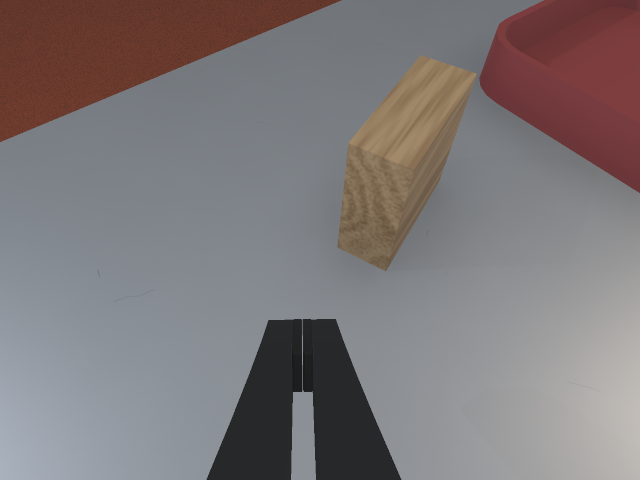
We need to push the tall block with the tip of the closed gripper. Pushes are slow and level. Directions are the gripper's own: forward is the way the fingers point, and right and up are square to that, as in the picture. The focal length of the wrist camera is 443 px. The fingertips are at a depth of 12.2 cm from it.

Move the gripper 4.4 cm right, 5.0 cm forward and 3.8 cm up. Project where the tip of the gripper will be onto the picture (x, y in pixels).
(420, 172)

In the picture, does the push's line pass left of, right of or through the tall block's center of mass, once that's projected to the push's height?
Right of it

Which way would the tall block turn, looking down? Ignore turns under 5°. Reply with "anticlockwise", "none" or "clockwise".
anticlockwise
